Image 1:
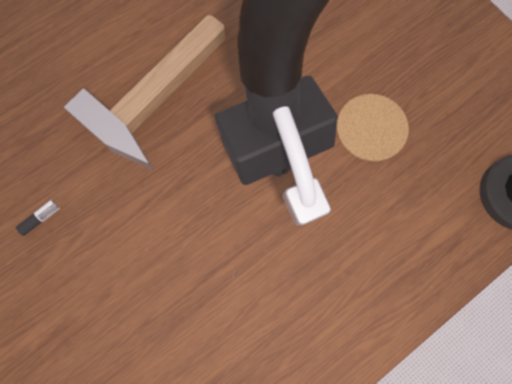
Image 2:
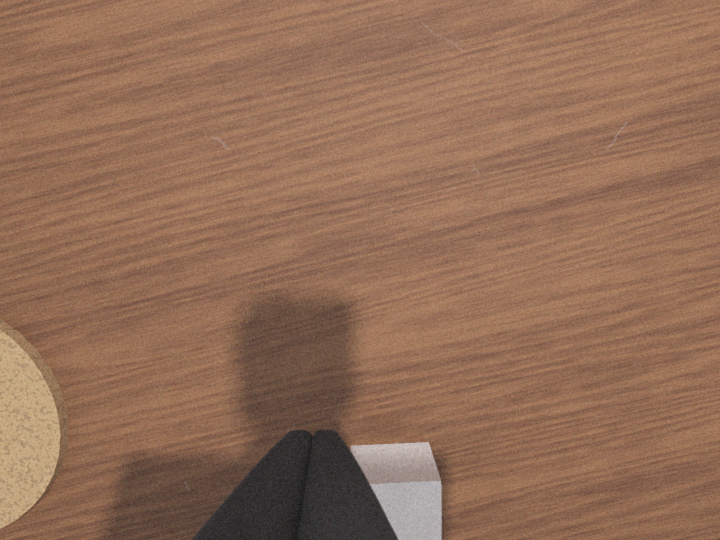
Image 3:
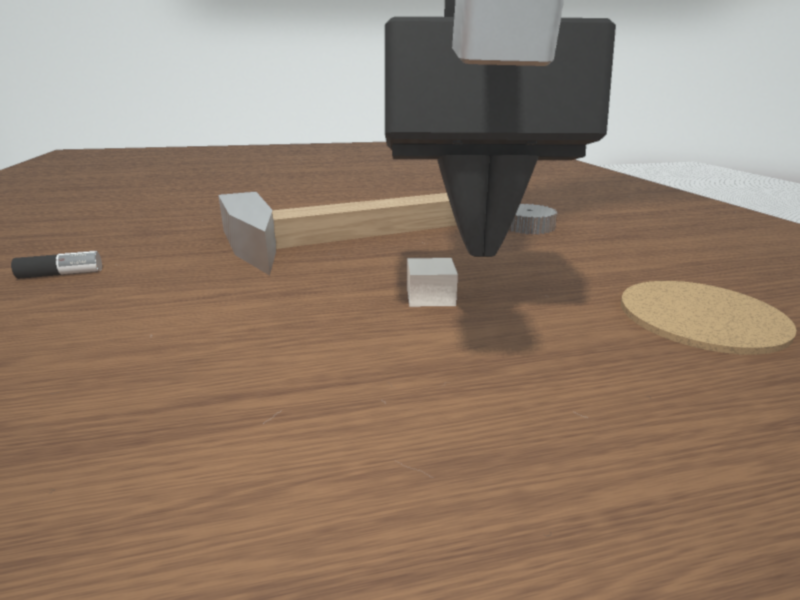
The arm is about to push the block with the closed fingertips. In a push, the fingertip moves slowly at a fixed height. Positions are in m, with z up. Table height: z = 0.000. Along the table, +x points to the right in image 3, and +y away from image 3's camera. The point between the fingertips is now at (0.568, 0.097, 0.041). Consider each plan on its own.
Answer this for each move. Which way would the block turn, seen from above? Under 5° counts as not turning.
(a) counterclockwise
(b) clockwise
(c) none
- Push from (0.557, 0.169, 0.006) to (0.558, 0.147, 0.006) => b
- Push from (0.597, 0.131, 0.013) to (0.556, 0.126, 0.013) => b
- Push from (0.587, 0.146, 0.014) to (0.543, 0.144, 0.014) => a
